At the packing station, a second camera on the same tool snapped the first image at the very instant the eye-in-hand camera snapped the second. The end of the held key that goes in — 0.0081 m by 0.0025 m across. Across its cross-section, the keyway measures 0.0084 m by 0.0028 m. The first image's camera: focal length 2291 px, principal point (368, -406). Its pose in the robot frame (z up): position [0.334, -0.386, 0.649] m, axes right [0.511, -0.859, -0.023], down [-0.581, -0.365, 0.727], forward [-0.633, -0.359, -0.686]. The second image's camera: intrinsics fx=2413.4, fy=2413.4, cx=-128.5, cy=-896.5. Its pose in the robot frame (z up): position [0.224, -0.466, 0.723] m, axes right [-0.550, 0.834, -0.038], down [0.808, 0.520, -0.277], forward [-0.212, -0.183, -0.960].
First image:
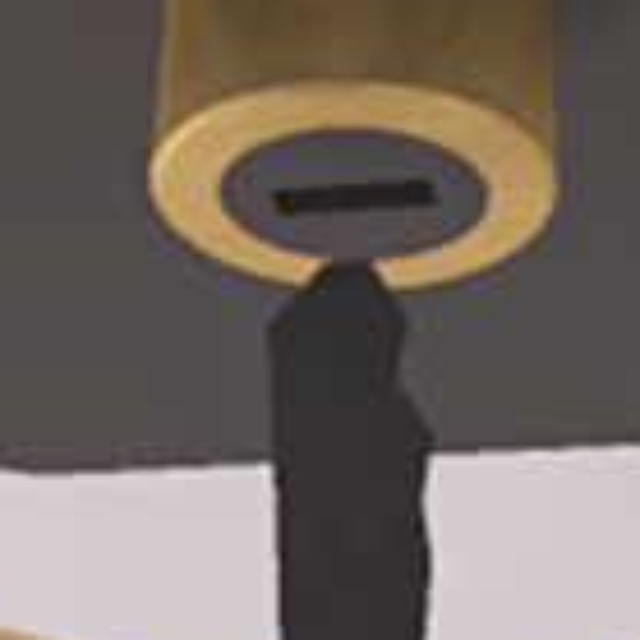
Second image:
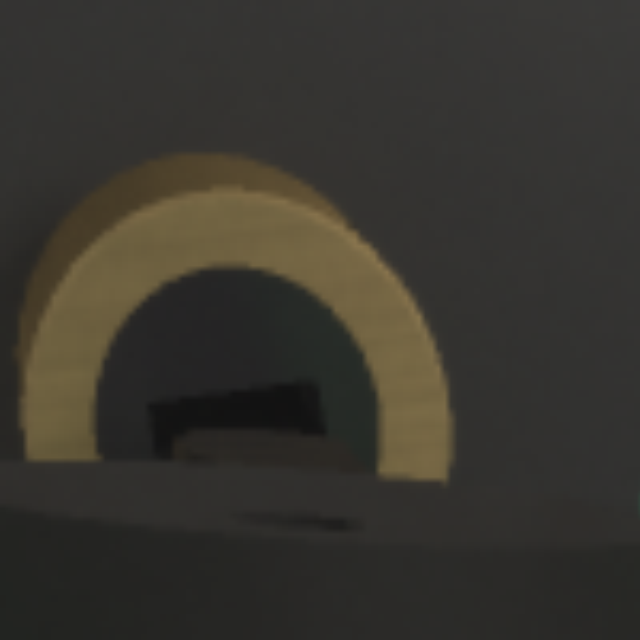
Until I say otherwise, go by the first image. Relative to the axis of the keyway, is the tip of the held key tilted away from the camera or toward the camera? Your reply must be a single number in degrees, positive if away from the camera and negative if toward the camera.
-9

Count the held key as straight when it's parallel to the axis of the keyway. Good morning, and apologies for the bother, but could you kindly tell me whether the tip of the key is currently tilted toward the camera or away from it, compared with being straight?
Toward

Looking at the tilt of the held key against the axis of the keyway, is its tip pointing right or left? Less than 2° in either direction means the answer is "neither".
left

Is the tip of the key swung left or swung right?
It's swung left.

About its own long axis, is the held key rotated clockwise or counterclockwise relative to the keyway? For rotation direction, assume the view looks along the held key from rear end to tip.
clockwise

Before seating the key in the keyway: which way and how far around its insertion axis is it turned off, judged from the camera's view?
clockwise 10°

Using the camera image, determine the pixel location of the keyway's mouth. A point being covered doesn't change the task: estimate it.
(353, 196)

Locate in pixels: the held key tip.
(347, 268)

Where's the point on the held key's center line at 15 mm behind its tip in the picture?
(364, 589)

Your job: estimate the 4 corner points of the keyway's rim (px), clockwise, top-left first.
(268, 189), (429, 177), (438, 204), (279, 215)

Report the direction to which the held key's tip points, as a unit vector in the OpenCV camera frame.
[-0.06, -0.82, 0.56]

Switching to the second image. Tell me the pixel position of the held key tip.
(251, 458)

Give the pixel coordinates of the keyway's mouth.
(237, 422)

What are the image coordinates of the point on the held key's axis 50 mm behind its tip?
(303, 600)

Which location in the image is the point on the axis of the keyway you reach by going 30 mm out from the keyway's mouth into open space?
(323, 622)

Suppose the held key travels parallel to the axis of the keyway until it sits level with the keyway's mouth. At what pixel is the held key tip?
(241, 435)

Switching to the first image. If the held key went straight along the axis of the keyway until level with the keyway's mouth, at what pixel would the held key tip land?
(349, 191)
